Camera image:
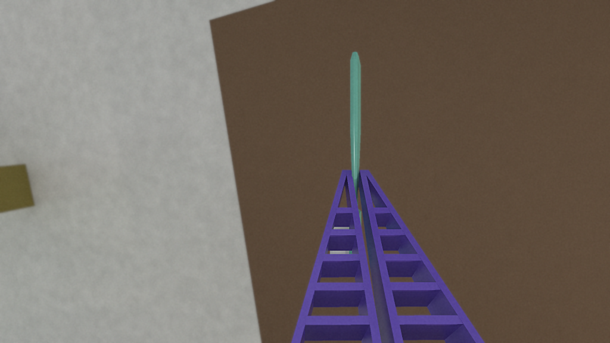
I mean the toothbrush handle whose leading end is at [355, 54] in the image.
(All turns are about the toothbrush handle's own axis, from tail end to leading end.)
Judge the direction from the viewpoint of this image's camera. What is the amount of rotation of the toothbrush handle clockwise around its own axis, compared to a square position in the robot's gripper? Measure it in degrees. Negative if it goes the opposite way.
-18

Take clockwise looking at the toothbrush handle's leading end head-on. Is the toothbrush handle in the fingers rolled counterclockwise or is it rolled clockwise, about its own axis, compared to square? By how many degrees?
18° clockwise
